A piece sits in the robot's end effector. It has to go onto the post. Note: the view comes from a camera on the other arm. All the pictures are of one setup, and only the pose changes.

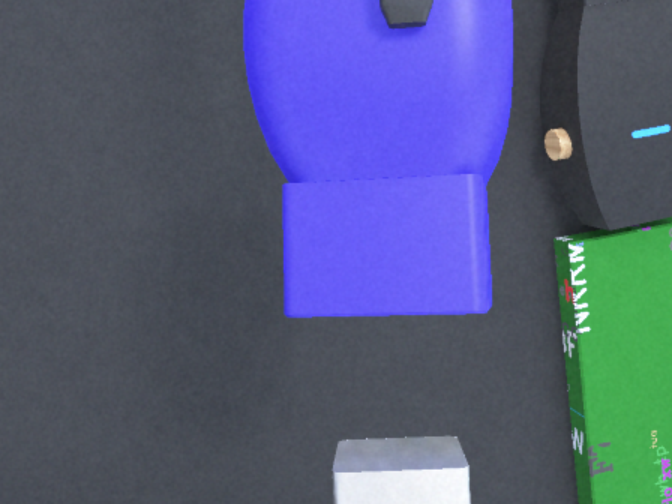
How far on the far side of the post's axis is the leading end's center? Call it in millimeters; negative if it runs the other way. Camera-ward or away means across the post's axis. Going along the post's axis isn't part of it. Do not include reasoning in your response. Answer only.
5

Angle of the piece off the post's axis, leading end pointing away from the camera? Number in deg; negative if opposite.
-2

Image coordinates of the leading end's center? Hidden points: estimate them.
[396, 311]

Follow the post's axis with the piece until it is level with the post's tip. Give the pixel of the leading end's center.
[403, 441]

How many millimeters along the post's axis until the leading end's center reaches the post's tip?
16 mm

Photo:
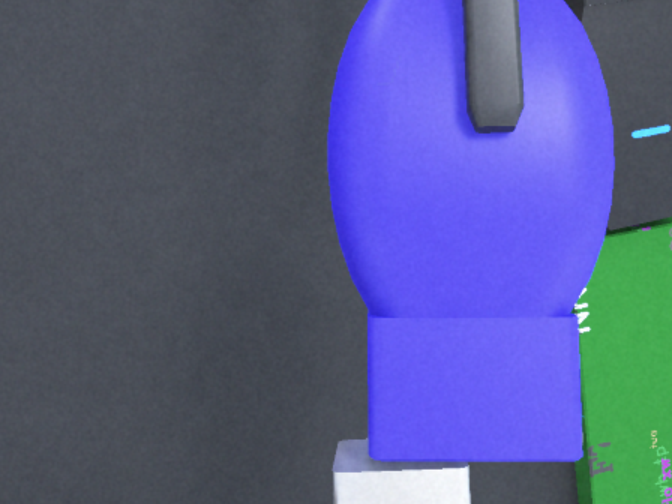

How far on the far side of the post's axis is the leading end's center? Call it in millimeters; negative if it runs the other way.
5

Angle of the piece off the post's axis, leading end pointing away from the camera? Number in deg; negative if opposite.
0

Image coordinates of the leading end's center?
[465, 436]

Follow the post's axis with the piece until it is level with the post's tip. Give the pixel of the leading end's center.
[465, 441]

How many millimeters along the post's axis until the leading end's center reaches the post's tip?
1 mm

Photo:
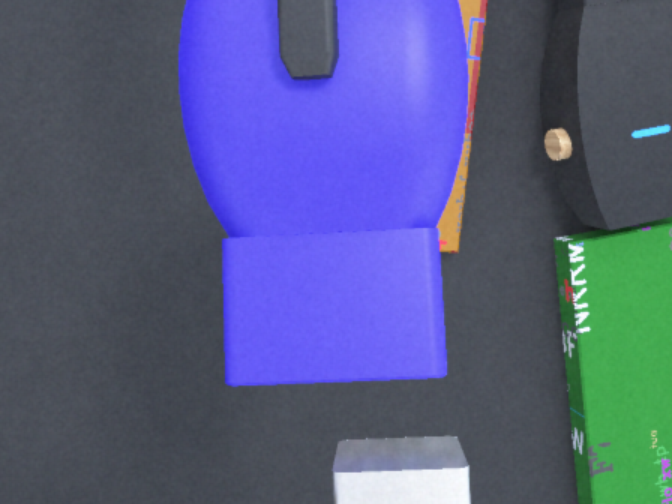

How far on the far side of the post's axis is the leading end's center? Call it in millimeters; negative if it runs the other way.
-1

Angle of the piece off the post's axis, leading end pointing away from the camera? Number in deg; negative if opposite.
-4

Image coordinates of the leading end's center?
[343, 371]

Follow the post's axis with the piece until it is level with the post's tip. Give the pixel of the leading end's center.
[347, 457]

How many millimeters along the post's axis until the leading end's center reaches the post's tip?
10 mm
